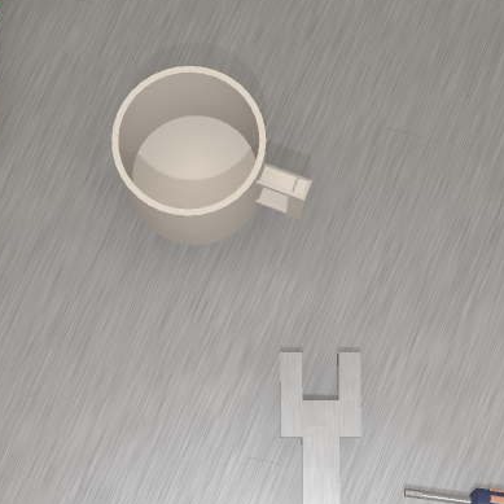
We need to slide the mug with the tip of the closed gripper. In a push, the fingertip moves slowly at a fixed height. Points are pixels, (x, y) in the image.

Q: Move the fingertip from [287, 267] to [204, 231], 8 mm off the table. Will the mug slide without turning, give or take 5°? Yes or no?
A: No
